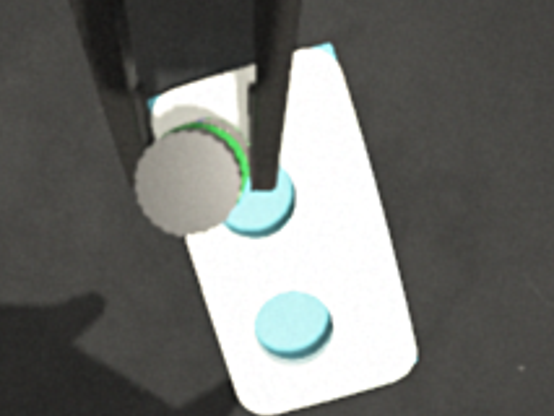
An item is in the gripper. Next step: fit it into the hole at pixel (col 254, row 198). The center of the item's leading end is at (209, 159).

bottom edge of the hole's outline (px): (254, 241)
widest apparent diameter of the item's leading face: 72 px
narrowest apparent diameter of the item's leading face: 71 px
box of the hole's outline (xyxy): [211, 155, 297, 241]
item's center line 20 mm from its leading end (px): (200, 169)
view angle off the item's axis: 10°
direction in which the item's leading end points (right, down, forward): [0.07, -0.25, 0.96]
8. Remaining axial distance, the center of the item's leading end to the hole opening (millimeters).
Hard to tell from nearly end-on: roughly 0 to 16 mm. A look from the side would settle it.
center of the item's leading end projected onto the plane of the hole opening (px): (212, 158)
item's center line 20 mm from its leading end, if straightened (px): (200, 162)
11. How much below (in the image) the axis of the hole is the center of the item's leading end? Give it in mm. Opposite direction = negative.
-12.4
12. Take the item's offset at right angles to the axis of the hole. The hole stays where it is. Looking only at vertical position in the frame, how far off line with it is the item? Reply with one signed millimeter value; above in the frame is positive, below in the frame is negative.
+12.4 mm
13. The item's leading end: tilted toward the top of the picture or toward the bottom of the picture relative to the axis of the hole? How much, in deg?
5° up
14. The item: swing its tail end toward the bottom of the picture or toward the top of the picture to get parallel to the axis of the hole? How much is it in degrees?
5° up
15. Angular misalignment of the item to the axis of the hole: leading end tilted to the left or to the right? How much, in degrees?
0°
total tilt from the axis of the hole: 5°
